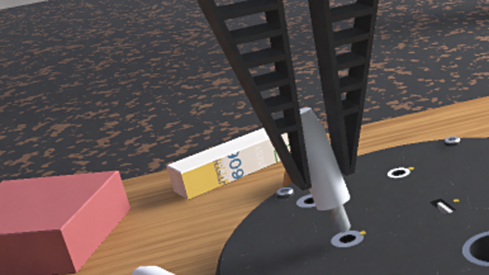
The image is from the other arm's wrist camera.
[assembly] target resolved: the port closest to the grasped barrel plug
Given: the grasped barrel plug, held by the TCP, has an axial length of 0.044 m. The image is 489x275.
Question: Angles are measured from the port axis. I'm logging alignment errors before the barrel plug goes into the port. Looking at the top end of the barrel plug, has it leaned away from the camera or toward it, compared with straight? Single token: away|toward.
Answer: away

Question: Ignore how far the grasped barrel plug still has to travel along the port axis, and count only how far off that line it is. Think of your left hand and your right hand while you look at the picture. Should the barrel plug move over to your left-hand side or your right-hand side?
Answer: It should move over to the right-hand side.

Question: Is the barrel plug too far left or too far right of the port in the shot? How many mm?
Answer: Left, 1 mm

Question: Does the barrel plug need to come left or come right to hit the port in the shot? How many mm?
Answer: Right, 1 mm

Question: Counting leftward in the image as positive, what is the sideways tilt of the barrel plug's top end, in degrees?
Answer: 9°

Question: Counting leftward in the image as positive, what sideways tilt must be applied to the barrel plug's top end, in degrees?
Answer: -9°
